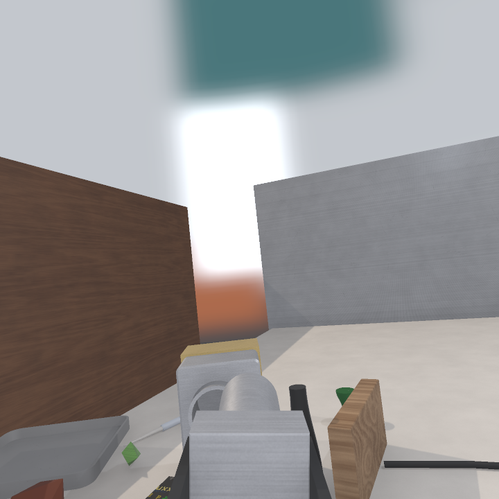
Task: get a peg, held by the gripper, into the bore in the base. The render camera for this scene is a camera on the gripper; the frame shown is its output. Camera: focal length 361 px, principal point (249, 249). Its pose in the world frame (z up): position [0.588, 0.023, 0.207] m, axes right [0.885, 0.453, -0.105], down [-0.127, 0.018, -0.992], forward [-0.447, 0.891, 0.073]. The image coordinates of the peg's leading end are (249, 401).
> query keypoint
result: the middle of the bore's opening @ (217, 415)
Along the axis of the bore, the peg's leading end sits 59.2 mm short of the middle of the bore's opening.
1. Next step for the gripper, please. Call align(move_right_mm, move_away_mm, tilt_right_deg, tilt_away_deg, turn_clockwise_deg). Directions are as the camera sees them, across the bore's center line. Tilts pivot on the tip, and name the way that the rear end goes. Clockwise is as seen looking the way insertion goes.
align(-19.7, 31.0, 1, -4, 0)
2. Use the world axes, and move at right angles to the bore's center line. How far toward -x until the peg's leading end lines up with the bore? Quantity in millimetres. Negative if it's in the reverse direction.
21.7
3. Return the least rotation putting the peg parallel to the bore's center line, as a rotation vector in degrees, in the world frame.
[-4, -2, 2]
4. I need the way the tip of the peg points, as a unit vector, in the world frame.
[-0.45, 0.89, 0.07]
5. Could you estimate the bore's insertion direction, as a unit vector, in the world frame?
[-0.48, 0.88, 0.00]
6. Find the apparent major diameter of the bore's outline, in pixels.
52 px
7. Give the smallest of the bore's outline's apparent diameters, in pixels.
50 px
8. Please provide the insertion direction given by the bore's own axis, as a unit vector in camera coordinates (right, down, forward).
[-0.02, 0.08, 1.00]
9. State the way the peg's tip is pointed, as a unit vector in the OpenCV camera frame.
[0.00, 0.00, 1.00]
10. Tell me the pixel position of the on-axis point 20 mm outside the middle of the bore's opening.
(215, 427)
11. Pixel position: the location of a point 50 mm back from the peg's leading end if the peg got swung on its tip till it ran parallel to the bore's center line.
(252, 441)
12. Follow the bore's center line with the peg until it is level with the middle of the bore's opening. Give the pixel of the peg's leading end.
(247, 373)
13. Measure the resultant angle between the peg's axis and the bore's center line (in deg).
5°
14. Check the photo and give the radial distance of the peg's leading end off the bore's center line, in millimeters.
36.7 mm
